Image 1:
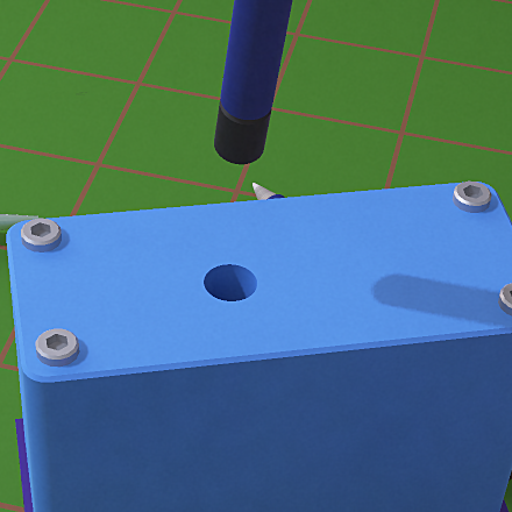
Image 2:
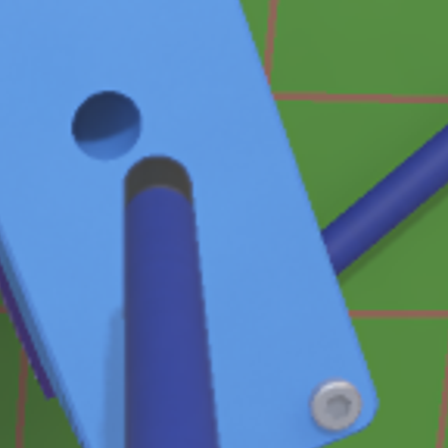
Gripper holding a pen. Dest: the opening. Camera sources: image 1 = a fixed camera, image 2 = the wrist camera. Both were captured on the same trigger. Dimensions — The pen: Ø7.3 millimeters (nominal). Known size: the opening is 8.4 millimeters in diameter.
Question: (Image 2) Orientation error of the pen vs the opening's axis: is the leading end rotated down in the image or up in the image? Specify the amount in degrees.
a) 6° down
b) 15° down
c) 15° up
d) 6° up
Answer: d
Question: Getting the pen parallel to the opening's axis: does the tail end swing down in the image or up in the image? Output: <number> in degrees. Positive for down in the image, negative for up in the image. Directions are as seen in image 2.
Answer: -6
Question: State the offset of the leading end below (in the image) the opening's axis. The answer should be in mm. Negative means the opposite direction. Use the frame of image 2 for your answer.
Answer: 0.0
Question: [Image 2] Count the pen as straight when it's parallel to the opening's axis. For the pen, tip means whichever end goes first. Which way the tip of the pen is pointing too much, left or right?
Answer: It points too much to the right.
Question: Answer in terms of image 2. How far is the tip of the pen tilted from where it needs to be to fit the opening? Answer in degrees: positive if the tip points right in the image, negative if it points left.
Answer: +11°
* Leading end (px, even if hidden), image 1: (238, 148)
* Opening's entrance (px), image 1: (230, 282)
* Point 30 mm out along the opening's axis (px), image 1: (239, 129)
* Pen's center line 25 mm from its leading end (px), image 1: (259, 25)
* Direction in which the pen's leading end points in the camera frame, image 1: [-0.12, 0.52, 0.84]
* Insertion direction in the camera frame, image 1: [-0.06, 0.69, 0.72]
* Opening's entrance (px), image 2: (107, 125)
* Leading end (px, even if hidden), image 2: (157, 184)
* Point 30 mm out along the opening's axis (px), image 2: (164, 192)
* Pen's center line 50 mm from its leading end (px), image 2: (170, 405)
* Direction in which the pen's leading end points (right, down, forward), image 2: [0.09, -0.36, 0.93]
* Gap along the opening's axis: 26.5 mm
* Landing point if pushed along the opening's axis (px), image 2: (106, 126)
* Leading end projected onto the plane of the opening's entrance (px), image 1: (230, 282)
